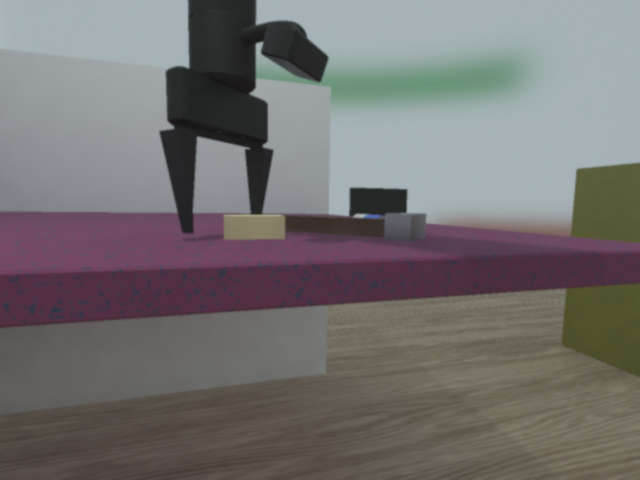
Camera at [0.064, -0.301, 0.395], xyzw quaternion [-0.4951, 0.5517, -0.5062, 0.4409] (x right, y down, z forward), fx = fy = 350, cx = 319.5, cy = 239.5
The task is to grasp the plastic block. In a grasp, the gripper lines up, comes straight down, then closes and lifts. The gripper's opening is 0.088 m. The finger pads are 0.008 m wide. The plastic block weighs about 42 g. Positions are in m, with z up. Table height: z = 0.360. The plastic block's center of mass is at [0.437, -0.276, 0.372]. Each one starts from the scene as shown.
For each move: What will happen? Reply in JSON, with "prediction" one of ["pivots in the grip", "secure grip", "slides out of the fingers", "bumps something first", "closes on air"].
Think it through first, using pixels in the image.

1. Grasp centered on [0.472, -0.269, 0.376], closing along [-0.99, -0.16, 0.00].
Open fingertips: [246, 219] and [253, 222]
Their height above the table: 0.016 m
Way in: a finger hits the plastic block at [257, 216].
Answer: {"prediction": "bumps something first"}

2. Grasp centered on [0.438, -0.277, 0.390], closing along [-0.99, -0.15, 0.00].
Open fingertips: [250, 208] and [258, 209]
Their height above the table: 0.030 m
Way in: clear.
Between the pads: nothing. They close 0.007 m short of it.
Answer: {"prediction": "closes on air"}

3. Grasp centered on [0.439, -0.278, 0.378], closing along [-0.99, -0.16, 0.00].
Open fingertips: [251, 218] and [260, 222]
Their height above the table: 0.018 m
Way in: clear.
The fingers overlap it by 0.006 m from their tips.
Width at the pads: 0.032 m
Once gripped, the pads press on it head-on.
Weight: about 42 g
Center of mass: [253, 226], 0.002 m horizontally from the middle of where it's gripped
The pads can hold that.
Answer: {"prediction": "secure grip"}

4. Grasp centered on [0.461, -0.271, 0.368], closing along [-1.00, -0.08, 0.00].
Open fingertips: [249, 226] and [250, 231]
Their height above the table: 0.008 m
Way in: clear.
The fingers overlap it by 0.016 m from their tips.
Width at the pads: 0.032 m
Once gripped, the pads press on it head-on.
Weight: about 42 g
Center of mass: [253, 226], 0.004 m horizontally from the middle of where it's gripped
The pads can hold that.
Answer: {"prediction": "secure grip"}

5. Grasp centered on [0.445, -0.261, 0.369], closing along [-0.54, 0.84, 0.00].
Open fingertips: [198, 230] and [274, 227]
Their height above the table: 0.009 m
Way in: clear.
The fingers overlap it by 0.015 m from their tips.
They meet a corner or a slope.
That's too steep for friction to hold.
Answer: {"prediction": "slides out of the fingers"}

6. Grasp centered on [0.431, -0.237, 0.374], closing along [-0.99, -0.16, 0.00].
Open fingertips: [214, 222] and [213, 227]
Their height above the table: 0.014 m
Way in: clear.
Between the pads: nothing. They close 0.005 m to the side of it.
Answer: {"prediction": "closes on air"}
